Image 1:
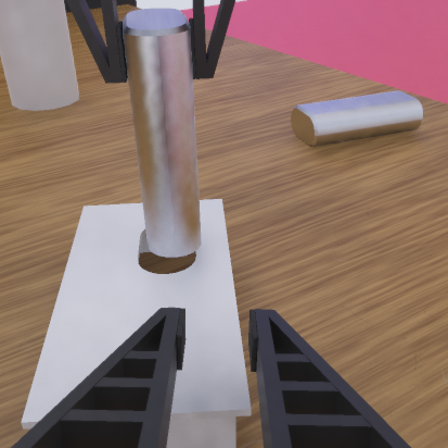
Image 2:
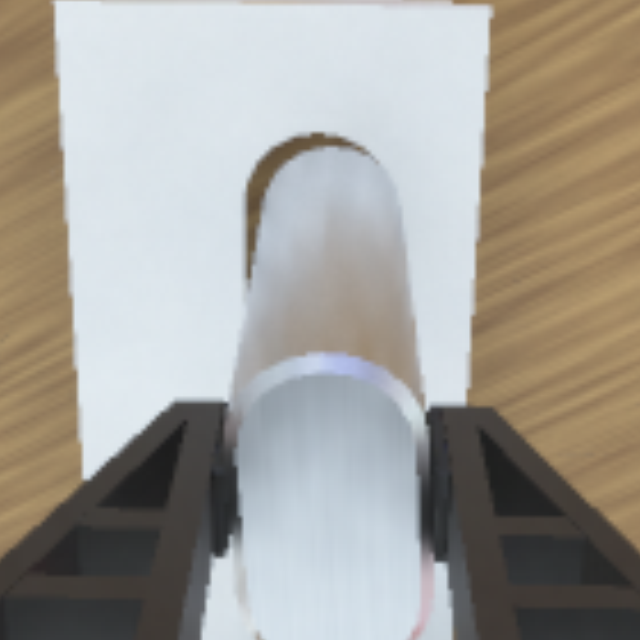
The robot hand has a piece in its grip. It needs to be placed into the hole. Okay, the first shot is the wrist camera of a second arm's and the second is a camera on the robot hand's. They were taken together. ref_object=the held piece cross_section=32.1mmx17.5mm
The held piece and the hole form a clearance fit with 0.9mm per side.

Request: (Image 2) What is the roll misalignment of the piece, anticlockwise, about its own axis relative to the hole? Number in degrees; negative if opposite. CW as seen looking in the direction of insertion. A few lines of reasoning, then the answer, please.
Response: Across its tip, its midline runs from x=276, y=268 to x=394, y=262
Matched to the hole, that would run from x=276, y=264 to x=394, y=266
So it's rolled about 4° anticlockwise
=> 4
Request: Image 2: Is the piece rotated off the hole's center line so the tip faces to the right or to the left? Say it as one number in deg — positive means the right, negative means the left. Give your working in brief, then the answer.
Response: Tip at x=335, y=265
50 mm back along its center line: x=332, y=441
If it were straight, that would be at x=332, y=441
The difference has a component of 0.0 px to the right
At about 10.35 px/mm, that's 0.0 / 10.35 = 0.0 mm
Its back end leans asin(0.0 / 50) = 0° that way
=> 0
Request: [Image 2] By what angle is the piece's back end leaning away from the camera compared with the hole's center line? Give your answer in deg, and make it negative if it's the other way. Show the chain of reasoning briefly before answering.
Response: If it were straight, the piece would be seen about 20° from end-on
It's seen about 20° from end-on
Its back end leans 20 - 20 = 0°
=> 0
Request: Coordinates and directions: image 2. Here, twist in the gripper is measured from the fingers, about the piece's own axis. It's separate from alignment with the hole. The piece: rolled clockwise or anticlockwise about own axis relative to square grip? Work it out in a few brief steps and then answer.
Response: Across its tip, its midline runs from x=276, y=268 to x=394, y=262
Square in the fingers, that would run from x=276, y=264 to x=394, y=266
So it's rolled about 4° anticlockwise
=> Anticlockwise
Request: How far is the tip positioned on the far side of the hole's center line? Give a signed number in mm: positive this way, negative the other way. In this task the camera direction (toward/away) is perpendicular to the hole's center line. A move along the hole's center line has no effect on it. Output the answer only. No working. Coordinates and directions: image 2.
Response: -0.6
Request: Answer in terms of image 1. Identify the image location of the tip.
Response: x=173, y=234
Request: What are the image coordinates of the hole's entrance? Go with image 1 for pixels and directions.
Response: x=167, y=246
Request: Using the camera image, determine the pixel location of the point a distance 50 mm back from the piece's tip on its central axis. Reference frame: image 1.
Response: x=160, y=82
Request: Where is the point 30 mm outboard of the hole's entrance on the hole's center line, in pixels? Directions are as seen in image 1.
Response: x=159, y=162
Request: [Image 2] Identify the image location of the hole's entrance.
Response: x=317, y=259
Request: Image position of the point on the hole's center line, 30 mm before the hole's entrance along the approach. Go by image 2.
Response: x=312, y=348
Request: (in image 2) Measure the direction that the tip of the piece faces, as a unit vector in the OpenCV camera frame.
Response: [0.02, -0.41, 0.91]
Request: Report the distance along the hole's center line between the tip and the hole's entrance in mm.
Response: 3.9 mm
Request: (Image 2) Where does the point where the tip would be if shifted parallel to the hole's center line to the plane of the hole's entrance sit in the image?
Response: x=335, y=255
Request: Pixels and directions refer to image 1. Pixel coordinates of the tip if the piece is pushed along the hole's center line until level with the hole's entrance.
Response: x=174, y=244
